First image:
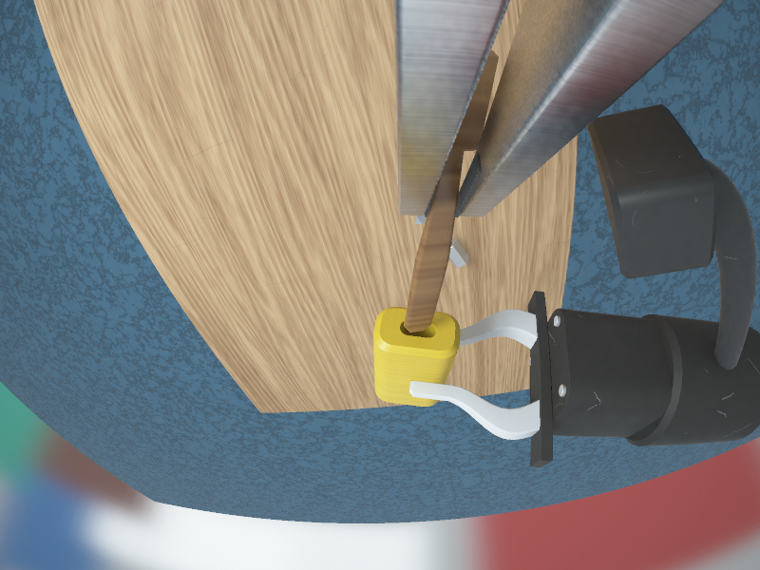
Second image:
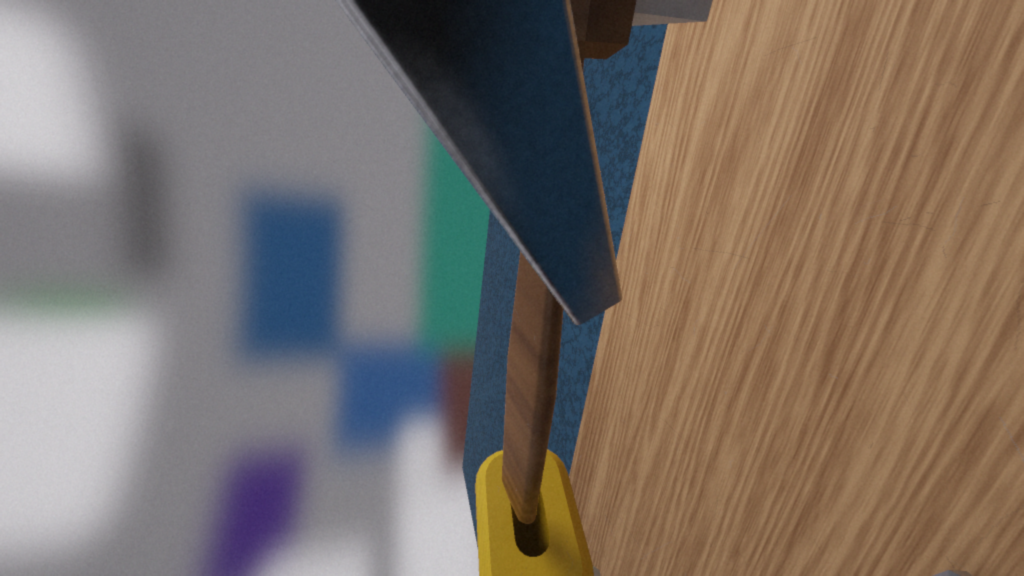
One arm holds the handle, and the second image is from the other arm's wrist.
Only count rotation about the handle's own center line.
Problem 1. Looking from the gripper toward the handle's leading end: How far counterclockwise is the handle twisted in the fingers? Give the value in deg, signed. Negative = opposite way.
11
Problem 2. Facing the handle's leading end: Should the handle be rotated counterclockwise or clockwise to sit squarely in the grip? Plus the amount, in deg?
11 deg counterclockwise
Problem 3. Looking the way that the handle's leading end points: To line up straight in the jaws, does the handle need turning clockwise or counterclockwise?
Clockwise
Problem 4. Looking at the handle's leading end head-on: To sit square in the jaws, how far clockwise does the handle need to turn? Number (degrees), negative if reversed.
-11
